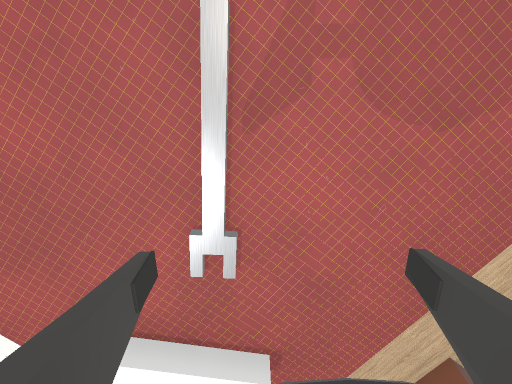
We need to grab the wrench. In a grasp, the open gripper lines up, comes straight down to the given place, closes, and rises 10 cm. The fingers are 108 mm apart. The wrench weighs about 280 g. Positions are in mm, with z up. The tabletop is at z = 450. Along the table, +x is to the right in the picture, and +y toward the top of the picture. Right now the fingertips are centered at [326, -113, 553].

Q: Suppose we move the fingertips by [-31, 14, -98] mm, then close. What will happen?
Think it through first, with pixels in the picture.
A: Open fingertips: [154, 170] and [303, 168]
Their height above the table: 5 mm
Way in: clear.
The fingers overlap it by 5 mm from their tips.
Width at the pads: 16 mm
Once gripped, the pads press on it head-on.
Weight: about 280 g
Center of mass: [214, 169], 1 mm horizontally from the middle of where it's gripped
The pads can hold that.
Answer: It's held firmly, and lifts cleanly.
